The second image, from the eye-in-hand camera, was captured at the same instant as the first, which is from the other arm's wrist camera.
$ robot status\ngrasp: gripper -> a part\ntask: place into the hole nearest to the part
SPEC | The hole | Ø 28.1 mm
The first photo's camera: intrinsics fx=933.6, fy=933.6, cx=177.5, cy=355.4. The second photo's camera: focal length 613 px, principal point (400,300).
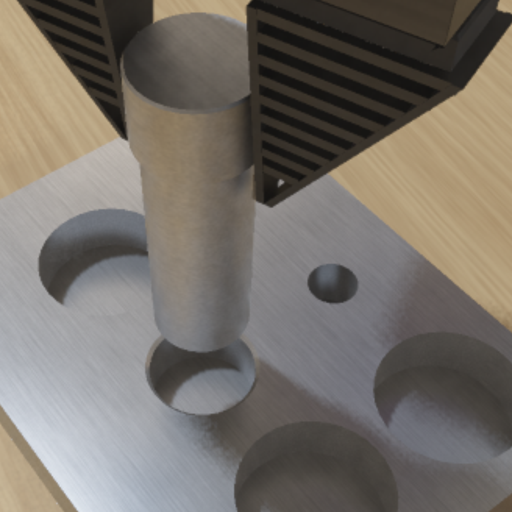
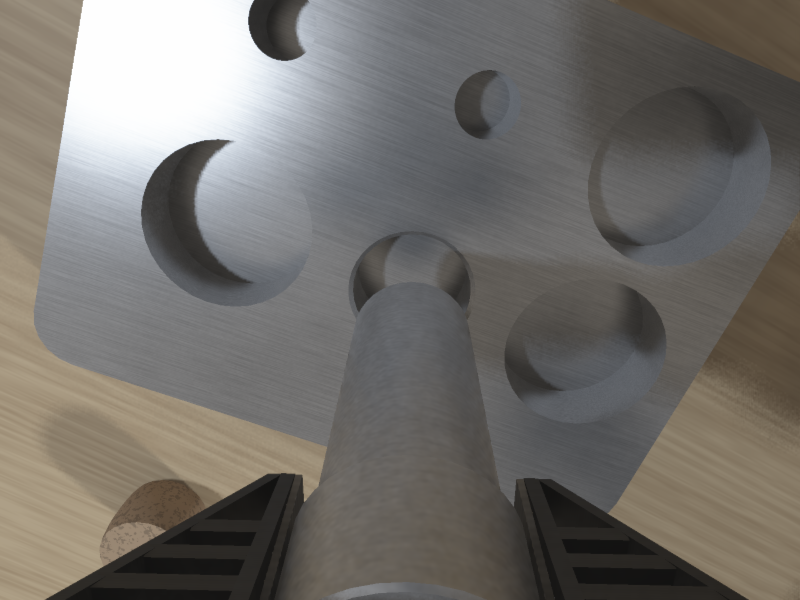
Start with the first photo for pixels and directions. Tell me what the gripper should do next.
It's lined up and straight, so push it straight in.
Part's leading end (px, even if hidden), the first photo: (201,316)
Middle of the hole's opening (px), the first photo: (202,366)
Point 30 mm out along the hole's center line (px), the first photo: (201,297)
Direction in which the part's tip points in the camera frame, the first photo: [0.03, 0.55, 0.84]
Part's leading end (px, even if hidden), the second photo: (411,331)
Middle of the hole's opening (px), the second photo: (411,293)
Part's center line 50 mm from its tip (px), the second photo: (408,495)
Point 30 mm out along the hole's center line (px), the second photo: (410,348)
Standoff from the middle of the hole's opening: 22.2 mm
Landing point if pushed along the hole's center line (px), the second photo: (412,293)
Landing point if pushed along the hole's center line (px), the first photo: (202,366)
